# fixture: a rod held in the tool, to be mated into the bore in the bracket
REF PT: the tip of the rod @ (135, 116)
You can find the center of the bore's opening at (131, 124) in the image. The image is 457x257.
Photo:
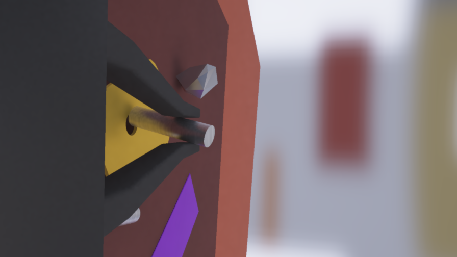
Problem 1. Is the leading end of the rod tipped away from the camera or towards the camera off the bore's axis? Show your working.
Leading end at (135, 116)
30 mm back along its center line: (180, 128)
If it were straight, that would be at (184, 116)
The difference has a component of 3.0 px towards the camera
At about 0.67 px/mm, that's 3.0 / 0.67 = 4.5 mm
Its back end leans asin(4.5 / 30) = 9° that way, so its leading end points away from the camera
Answer: Away

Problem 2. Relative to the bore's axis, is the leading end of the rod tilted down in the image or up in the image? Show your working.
Leading end at (135, 116)
30 mm back along its center line: (180, 128)
If it were straight, that would be at (184, 116)
The difference has a component of 11.9 px down in the image
At about 1.83 px/mm, that's 11.9 / 1.83 = 6.5 mm
Its back end leans asin(6.5 / 30) = 13° that way, so its leading end points up in the image
Answer: Up
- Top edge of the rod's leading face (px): (137, 106)
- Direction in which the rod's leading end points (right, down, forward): [-0.91, -0.23, 0.35]
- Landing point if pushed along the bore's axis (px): (129, 116)
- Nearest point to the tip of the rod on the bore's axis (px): (137, 124)
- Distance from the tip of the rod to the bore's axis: 5.3 mm
